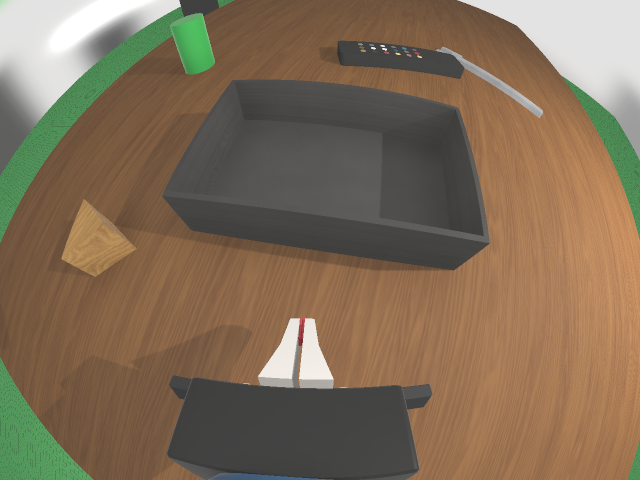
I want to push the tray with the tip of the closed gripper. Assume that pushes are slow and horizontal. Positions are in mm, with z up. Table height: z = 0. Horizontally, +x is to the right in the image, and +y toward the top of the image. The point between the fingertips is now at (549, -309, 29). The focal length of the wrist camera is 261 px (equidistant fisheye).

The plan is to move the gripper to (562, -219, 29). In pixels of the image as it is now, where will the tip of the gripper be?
(326, 180)

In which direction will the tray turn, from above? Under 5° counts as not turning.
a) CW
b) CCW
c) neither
c
